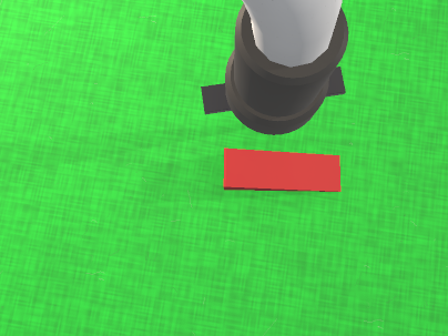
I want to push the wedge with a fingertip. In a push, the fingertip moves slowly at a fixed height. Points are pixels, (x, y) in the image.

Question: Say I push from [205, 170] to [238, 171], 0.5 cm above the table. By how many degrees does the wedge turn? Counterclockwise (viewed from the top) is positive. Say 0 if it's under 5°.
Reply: 0
